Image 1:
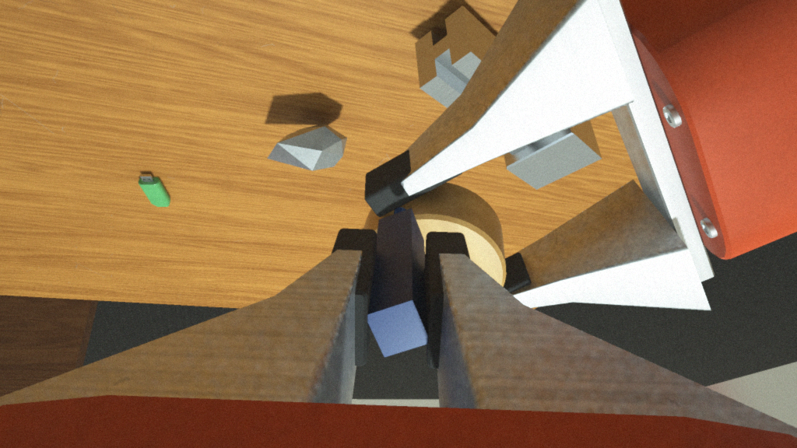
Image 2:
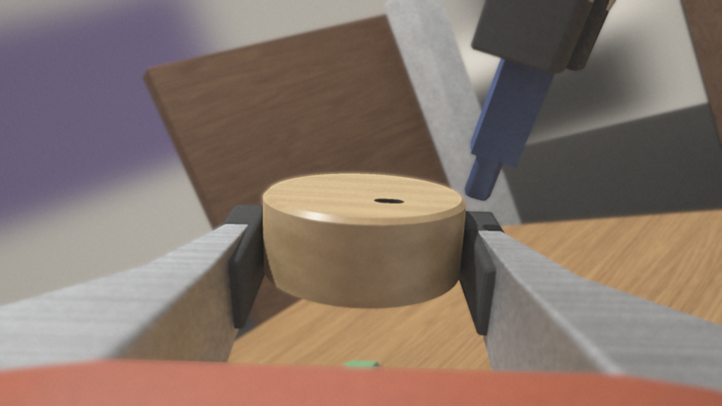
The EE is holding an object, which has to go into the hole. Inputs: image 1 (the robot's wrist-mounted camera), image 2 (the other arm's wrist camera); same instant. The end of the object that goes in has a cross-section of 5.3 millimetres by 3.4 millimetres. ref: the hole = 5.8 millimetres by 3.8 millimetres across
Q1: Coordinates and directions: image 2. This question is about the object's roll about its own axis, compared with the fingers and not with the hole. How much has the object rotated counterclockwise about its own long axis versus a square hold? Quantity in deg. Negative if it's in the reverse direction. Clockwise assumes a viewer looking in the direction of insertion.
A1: 23
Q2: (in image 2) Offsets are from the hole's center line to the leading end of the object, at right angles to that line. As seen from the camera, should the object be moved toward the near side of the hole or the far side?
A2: near
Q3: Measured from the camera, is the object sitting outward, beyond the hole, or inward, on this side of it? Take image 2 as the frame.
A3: Outward
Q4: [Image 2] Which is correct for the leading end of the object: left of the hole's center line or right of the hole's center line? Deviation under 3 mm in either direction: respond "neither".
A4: right
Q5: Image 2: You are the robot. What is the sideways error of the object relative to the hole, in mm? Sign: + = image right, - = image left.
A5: +16.4 mm
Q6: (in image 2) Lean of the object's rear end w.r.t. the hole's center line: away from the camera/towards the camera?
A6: towards
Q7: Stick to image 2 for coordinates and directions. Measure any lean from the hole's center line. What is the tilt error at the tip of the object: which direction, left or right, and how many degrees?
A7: Left, 13°
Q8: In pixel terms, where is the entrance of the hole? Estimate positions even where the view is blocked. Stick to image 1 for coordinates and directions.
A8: (446,255)
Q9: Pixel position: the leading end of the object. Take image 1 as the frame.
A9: (402,215)
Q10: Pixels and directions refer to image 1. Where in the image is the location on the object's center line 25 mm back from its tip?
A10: (400,259)
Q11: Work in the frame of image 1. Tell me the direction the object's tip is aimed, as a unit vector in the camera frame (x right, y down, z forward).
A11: [0.02, -0.37, 0.93]
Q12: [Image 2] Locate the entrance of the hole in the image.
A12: (388,201)
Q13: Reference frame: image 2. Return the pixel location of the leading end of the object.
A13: (475,196)
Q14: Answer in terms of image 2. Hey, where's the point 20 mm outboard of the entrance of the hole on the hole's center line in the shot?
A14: (394,93)
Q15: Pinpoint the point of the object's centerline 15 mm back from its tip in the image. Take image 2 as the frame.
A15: (503,124)
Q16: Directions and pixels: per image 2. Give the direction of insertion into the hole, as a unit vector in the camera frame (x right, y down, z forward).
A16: [-0.04, 0.97, 0.25]
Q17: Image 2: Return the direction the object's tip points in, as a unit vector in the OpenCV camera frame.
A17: [-0.23, 0.87, 0.44]
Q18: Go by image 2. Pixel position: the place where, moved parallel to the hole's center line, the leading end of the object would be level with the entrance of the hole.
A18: (475,200)
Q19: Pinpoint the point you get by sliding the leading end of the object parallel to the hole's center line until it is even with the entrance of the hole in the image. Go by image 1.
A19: (402,213)
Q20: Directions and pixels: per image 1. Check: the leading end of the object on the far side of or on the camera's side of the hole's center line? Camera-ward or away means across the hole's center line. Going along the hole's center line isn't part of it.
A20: camera's side
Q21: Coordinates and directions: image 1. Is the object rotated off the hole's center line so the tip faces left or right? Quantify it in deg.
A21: 4° left
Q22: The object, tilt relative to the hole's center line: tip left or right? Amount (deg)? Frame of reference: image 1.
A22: 4° left
